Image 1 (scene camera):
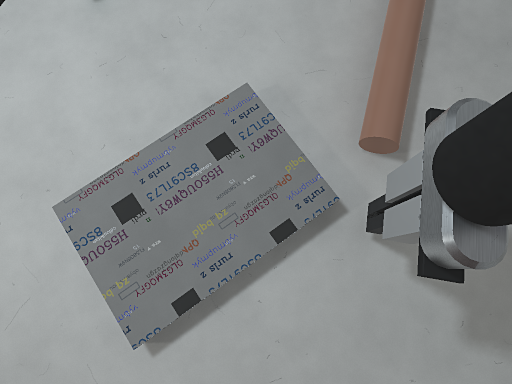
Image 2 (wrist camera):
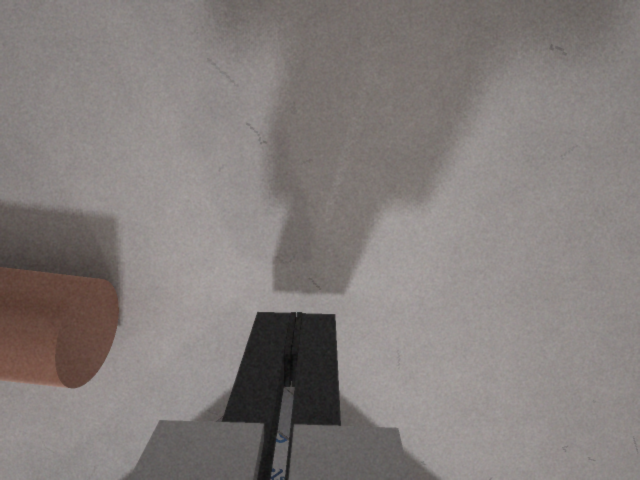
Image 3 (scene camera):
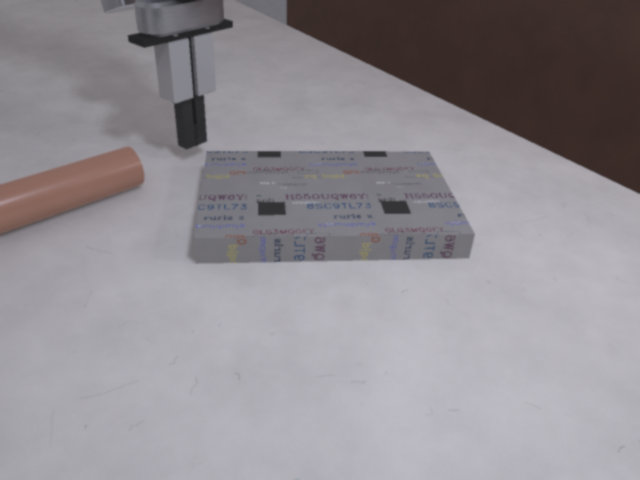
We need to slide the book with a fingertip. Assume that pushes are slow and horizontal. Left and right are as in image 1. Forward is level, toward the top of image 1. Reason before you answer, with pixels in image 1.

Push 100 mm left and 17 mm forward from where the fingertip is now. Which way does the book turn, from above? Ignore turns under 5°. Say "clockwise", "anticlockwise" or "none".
Center of mass: (198, 205)
Path: (373, 218) to (258, 199)
Looking along the push, its line passes 14 mm right of the center of mass.
Pushing on the right turns it counterclockwise.
Answer: anticlockwise
